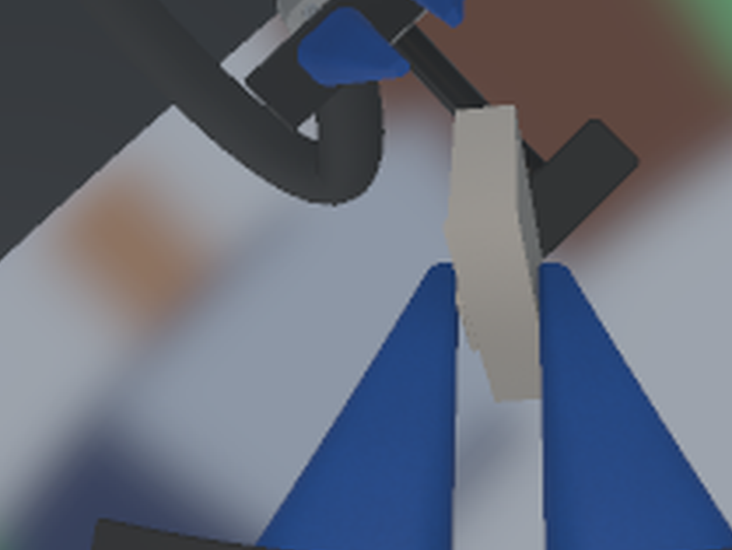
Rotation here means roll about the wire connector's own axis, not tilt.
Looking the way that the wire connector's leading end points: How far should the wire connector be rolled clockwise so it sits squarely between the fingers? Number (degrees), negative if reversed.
+8.5

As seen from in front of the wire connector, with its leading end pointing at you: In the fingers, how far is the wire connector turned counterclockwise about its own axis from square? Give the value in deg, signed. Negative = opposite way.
-8.5

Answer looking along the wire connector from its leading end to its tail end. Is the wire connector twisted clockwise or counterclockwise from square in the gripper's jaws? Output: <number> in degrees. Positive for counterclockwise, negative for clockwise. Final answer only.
-8.5

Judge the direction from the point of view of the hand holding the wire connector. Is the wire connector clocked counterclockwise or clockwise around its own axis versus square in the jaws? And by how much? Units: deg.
counterclockwise, 8.5°
